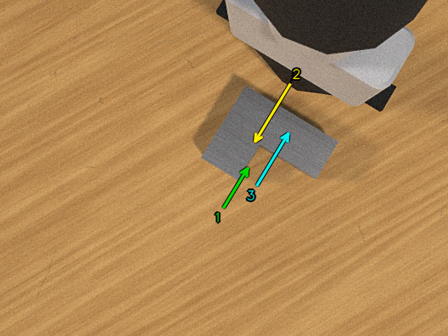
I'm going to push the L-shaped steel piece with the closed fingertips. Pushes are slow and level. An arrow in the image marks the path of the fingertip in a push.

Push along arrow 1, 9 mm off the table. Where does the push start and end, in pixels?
From (223, 207) to (247, 168)

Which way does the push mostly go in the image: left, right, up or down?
up

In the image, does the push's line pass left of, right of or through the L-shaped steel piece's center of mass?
Through it

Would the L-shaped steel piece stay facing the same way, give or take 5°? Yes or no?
Yes
